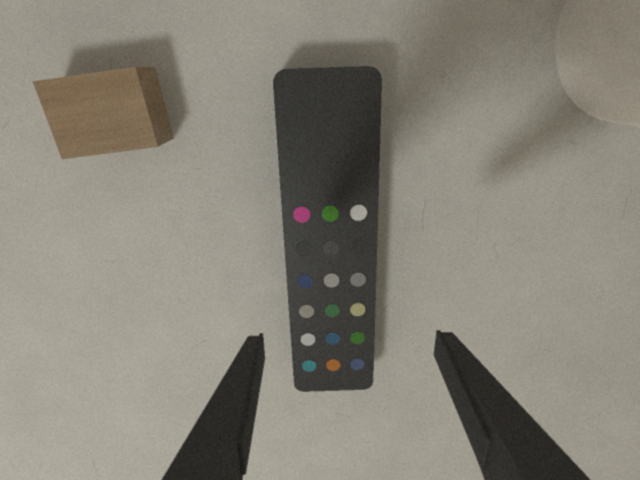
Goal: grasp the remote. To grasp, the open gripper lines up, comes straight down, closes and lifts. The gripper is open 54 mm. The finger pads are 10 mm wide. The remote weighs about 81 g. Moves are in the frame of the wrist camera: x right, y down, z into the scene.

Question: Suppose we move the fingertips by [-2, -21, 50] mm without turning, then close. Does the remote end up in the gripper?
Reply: No

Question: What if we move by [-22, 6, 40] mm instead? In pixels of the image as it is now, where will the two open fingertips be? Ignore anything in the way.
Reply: [224, 336] and [354, 333]

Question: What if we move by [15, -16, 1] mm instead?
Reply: [310, 296] and [479, 293]

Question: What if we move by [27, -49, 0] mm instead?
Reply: [349, 190] and [519, 188]

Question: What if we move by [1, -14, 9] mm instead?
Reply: [271, 298] and [430, 295]

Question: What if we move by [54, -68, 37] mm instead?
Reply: [409, 156] and [540, 154]

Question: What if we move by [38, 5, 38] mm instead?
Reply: [369, 333] and [500, 330]

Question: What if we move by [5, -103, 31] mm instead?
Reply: [288, 61] and [425, 59]

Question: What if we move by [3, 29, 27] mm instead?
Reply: [281, 403] and [421, 400]
